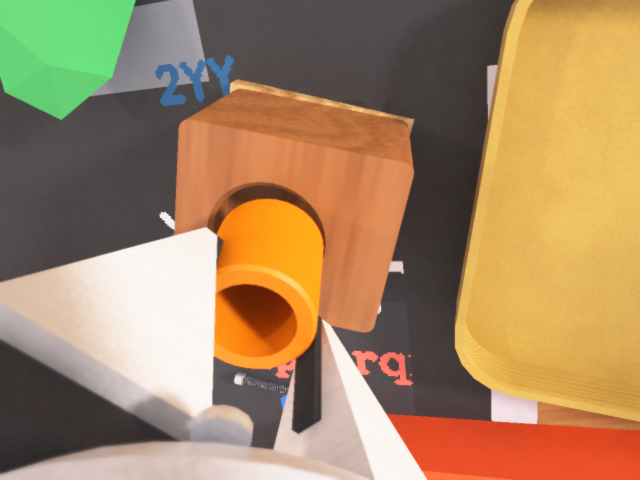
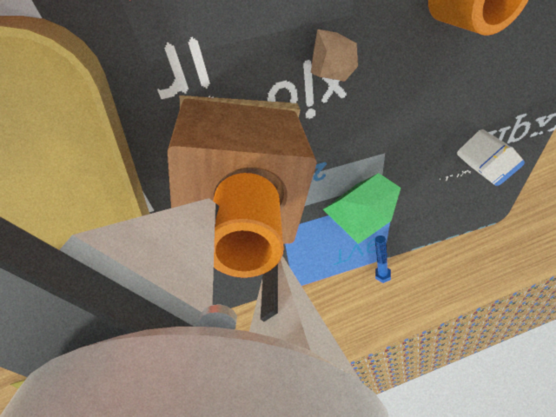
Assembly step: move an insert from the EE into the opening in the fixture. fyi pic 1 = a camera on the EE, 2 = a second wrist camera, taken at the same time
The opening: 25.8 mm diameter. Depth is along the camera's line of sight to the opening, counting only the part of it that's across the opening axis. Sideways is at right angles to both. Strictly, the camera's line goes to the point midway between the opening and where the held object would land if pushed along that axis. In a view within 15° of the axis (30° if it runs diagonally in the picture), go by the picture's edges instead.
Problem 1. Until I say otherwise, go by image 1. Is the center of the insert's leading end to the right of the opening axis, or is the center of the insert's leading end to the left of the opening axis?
right

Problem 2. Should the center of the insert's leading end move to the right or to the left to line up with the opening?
left

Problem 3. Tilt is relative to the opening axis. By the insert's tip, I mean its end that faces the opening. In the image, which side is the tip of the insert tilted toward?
Left

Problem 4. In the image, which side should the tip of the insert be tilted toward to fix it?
Right

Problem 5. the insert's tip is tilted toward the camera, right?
yes
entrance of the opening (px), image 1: [265, 239]
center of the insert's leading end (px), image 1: [270, 247]
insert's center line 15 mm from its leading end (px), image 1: [260, 284]
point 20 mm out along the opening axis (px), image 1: [243, 282]
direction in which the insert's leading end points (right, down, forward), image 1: [0.05, -0.50, 0.86]
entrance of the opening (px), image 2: [251, 198]
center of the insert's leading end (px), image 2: [246, 201]
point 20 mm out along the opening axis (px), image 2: [254, 235]
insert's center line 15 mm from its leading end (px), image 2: [245, 226]
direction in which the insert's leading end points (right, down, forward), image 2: [-0.05, -0.59, 0.81]
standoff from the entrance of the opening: 2.5 mm
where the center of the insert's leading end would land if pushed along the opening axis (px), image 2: [246, 197]
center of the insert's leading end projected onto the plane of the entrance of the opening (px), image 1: [272, 242]

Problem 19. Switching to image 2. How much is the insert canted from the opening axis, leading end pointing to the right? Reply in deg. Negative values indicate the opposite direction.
4

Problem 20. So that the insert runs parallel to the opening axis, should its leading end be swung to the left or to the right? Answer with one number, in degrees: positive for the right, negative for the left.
-4

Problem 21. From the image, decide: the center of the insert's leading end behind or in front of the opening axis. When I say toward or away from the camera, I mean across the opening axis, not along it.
in front

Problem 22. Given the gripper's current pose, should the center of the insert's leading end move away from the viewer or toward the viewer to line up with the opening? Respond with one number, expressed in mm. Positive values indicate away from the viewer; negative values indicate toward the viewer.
0.6
